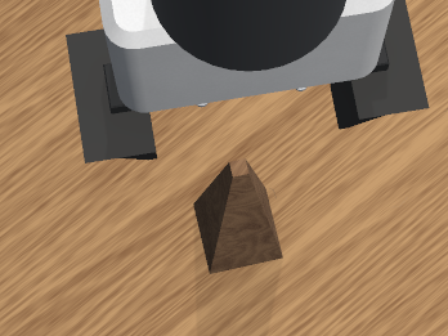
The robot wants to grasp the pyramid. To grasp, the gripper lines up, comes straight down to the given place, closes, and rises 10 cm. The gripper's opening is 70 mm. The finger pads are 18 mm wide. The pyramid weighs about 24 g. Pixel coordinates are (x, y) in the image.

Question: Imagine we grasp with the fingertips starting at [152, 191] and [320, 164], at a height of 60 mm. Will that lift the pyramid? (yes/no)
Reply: yes
